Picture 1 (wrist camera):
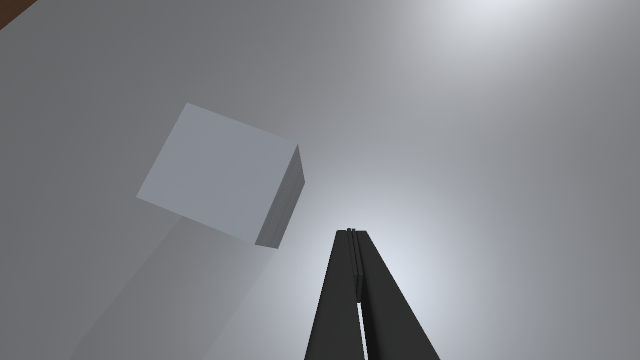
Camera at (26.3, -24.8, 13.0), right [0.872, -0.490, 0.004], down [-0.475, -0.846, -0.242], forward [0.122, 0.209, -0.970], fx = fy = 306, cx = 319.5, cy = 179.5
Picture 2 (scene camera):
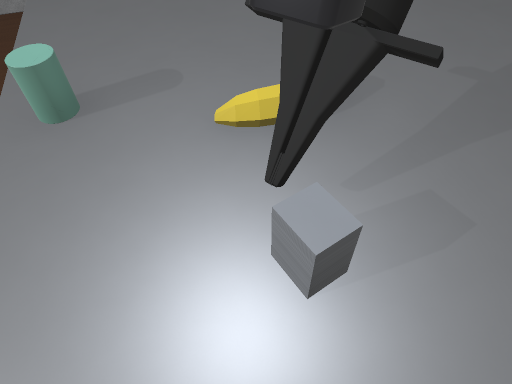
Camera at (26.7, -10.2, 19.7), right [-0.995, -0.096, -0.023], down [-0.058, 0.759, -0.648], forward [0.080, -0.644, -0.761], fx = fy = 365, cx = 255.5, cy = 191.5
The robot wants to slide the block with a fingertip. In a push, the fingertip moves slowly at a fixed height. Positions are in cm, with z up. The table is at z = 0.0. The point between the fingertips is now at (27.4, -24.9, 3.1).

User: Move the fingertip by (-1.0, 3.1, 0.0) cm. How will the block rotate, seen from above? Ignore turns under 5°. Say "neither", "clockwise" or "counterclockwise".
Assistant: counterclockwise

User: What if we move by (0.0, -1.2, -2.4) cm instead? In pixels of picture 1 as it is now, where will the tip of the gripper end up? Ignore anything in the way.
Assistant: (360, 273)

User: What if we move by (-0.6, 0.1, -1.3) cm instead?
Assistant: (329, 248)
